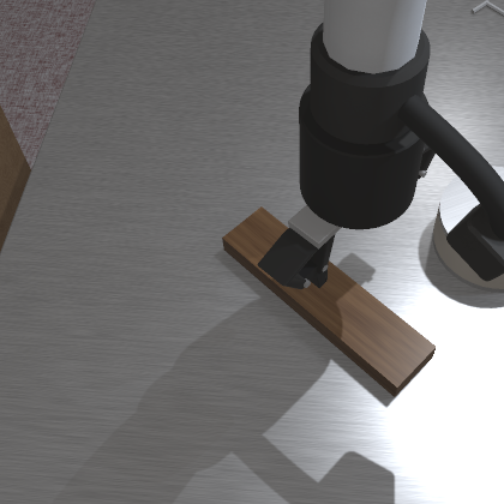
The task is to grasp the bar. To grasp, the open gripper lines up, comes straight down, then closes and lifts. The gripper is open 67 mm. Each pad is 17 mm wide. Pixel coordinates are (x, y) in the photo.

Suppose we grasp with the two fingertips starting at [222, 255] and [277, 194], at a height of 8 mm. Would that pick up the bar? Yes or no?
Yes
